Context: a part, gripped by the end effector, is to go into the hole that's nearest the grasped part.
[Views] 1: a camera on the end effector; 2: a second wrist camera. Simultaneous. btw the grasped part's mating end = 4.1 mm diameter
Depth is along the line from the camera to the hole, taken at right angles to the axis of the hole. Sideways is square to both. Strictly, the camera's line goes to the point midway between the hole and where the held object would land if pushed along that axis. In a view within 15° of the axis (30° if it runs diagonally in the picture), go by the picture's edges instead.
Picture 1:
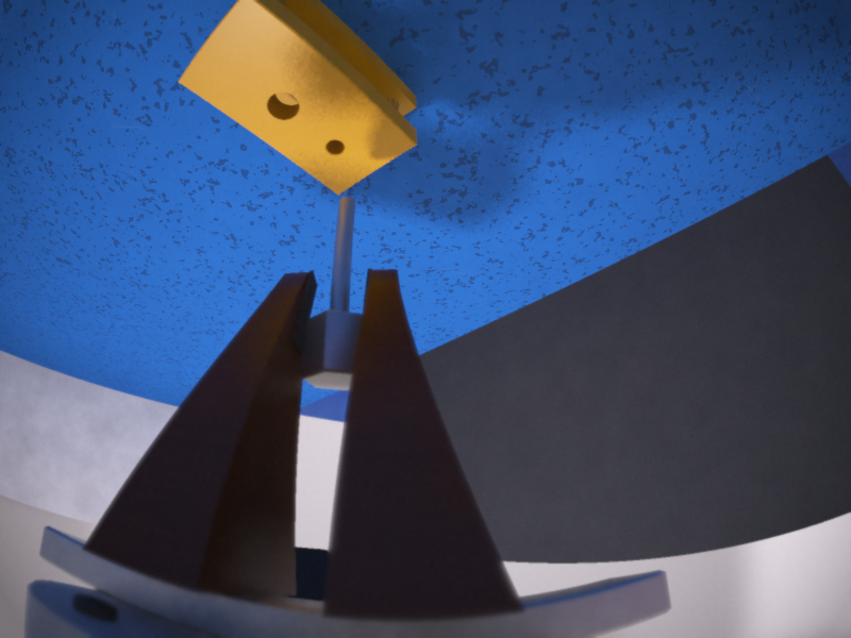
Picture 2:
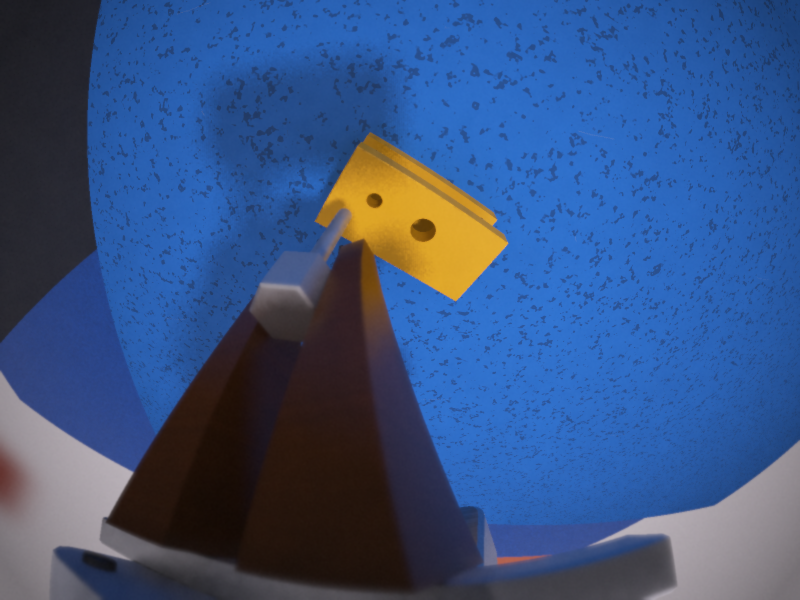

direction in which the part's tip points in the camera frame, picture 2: [0.09, -0.59, 0.80]
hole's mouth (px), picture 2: [374, 201]
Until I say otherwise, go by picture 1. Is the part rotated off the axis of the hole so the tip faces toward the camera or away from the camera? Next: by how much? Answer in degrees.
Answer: 1° toward
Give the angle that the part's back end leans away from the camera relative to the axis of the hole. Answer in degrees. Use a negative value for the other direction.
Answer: 1
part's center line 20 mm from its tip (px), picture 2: [323, 248]
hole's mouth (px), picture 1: [335, 147]
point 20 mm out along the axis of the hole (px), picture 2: [365, 226]
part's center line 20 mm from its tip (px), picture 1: [341, 269]
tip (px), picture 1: [347, 202]
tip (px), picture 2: [344, 215]
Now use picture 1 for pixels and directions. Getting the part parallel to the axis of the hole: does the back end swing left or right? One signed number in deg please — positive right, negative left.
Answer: -2
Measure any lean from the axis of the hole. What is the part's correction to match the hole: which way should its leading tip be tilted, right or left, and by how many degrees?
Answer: Right, 2 degrees
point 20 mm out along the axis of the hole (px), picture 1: [323, 198]
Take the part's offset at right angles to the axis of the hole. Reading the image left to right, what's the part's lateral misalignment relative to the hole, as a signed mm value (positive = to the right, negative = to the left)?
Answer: +5.8 mm
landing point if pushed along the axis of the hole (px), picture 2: [355, 194]
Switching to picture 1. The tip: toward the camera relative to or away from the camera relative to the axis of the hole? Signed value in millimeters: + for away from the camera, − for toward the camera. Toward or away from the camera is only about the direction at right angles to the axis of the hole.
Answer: 2.6
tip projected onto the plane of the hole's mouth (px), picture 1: [354, 158]
